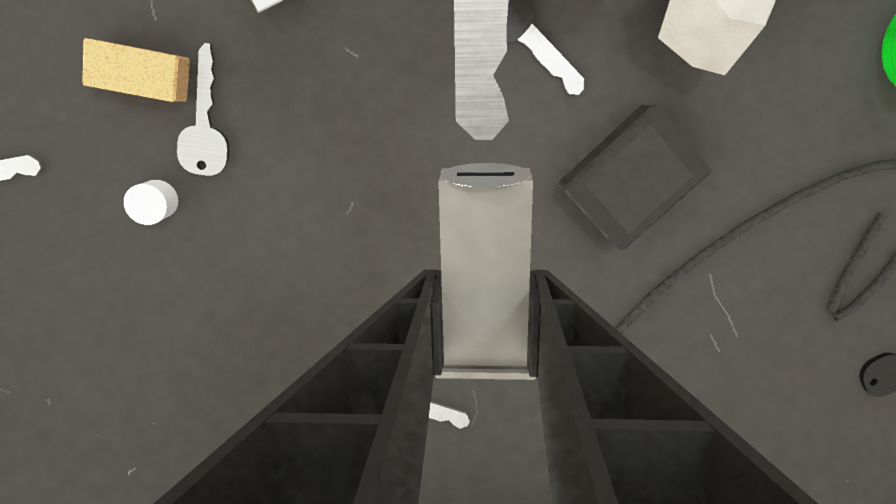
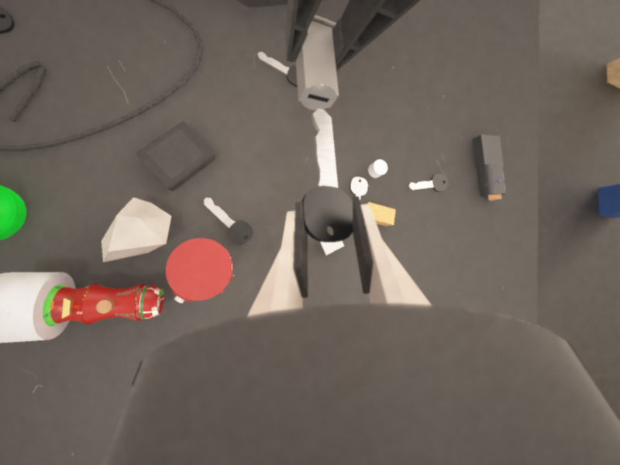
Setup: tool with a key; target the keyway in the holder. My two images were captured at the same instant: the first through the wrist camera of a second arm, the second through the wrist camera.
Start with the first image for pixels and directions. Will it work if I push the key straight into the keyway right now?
Yes. It's lined up and straight, so push it straight in.
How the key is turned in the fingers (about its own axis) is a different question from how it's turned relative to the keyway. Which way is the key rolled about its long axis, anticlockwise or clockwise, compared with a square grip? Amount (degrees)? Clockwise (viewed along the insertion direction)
29 degrees clockwise
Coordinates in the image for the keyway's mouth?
[485, 174]
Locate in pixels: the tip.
[483, 138]
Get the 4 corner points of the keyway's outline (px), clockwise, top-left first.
[457, 172], [514, 172], [514, 176], [456, 176]
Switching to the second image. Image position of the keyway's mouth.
[318, 98]
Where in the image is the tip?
[320, 110]
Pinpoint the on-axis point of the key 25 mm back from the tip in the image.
[324, 166]
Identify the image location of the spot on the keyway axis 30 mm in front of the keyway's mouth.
[324, 164]
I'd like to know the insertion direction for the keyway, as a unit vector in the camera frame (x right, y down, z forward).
[-0.07, -0.98, 0.21]
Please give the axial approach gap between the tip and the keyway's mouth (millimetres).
5.9
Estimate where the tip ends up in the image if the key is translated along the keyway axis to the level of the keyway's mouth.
[319, 98]
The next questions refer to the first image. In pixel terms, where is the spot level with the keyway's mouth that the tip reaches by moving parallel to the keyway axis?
[483, 174]
